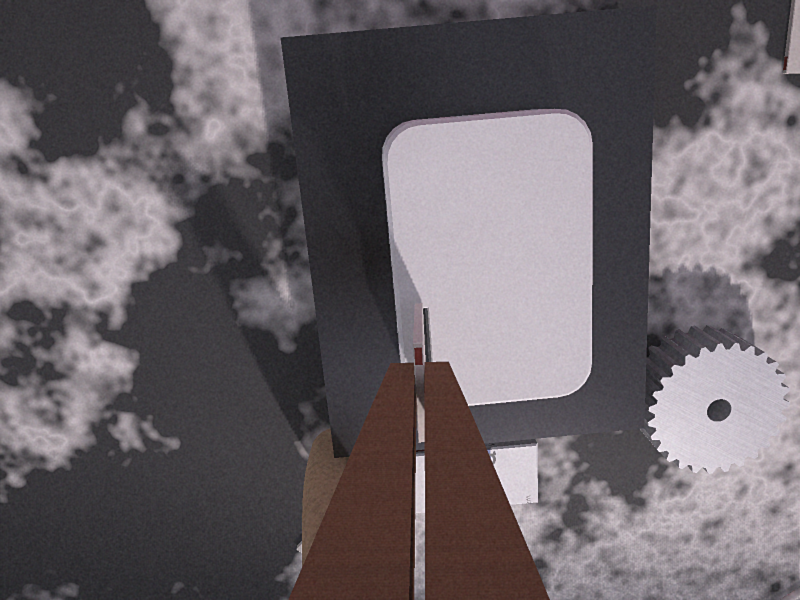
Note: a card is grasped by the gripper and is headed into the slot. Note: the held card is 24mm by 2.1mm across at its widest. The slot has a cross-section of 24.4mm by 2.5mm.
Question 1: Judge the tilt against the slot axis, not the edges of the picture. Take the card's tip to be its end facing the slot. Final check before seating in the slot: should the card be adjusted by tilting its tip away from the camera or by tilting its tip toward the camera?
It should be adjusted by tilting its tip 2° toward the camera.

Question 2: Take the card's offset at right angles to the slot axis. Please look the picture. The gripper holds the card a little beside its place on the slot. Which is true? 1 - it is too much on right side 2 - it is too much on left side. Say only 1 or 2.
2

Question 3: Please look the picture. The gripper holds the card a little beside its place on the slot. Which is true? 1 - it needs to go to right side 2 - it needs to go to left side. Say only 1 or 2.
1

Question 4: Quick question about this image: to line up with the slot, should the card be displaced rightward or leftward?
It should be displaced rightward.

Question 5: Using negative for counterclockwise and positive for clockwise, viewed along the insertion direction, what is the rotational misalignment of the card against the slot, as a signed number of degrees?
+2°

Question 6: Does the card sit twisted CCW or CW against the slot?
It sits twisted 2° CW.

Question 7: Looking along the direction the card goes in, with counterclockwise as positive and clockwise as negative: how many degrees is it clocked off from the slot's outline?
-2°

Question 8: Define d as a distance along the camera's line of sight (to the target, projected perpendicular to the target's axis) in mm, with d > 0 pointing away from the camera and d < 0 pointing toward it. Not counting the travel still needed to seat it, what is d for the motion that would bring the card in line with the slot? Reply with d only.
2.1

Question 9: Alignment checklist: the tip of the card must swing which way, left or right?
left
